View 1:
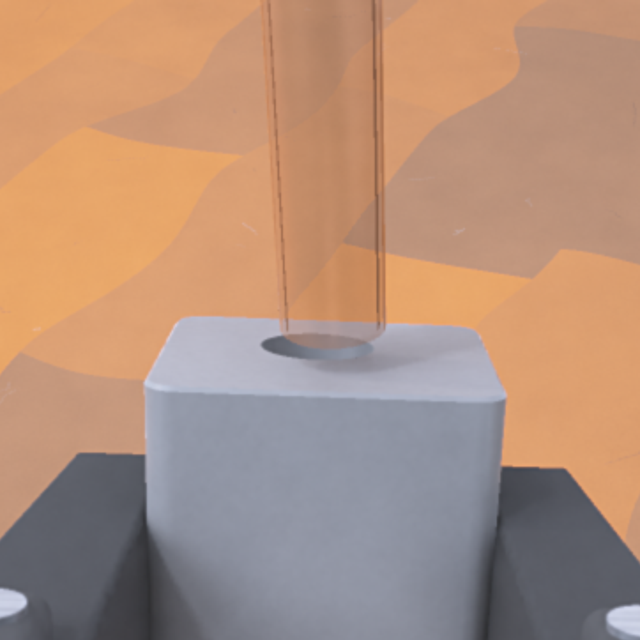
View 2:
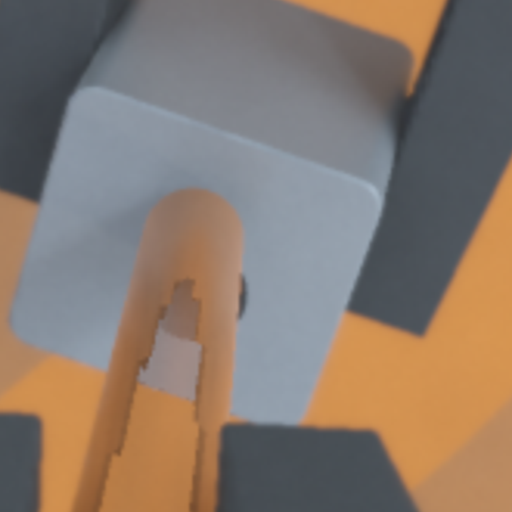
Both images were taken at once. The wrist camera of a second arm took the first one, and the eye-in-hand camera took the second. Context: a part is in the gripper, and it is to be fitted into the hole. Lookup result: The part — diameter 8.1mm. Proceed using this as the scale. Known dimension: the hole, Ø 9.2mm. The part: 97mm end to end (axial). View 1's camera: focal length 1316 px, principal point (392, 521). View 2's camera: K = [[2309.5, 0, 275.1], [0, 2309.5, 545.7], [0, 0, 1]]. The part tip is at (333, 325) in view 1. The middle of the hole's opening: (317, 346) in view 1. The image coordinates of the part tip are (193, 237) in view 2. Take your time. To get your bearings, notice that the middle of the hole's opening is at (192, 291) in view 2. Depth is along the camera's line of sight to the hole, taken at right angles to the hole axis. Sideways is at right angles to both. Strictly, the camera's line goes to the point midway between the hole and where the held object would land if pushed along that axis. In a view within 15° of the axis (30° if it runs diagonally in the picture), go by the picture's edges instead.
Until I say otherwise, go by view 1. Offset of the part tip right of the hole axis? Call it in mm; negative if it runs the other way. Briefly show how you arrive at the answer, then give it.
Tip at (333, 325), hole at (317, 346)
Gap along the axis ≈ 3.1 mm
Pushed straight in, it lands at (331, 365)
Its miss has a component of 14.7 px right
Scale that way ≈ 12.66 px/mm
Offset = 14.7 / 12.66 = 1.2 mm
Answer: 1.2
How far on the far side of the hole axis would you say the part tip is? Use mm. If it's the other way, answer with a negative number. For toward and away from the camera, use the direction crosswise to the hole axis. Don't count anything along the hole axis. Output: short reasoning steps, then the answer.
View 1: tip at (333, 325), hole at (317, 346)
View 2: tip at (193, 237), hole at (192, 291)
Let g be the gap along the axis, d the offset away from view 1's camera, and s the offset to the right in view 1
s ≈ 1.2 mm
In view 1 it looks 1.6 mm out along the axis: 0.97 g + 0.23 d = 1.6
In view 2 it looks -4.0 mm out along the axis: 0.46 g + 0.89 d + 0.04 s = -4.0
Solving: g = 3.1 mm, d = -6.2 mm
Answer: -6.2
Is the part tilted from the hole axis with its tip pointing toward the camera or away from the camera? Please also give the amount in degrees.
13° away
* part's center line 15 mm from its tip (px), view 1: (326, 129)
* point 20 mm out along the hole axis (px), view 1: (324, 87)
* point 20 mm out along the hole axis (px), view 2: (148, 406)
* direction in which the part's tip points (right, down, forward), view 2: [0.01, -0.36, 0.93]
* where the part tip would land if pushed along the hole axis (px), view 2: (199, 221)
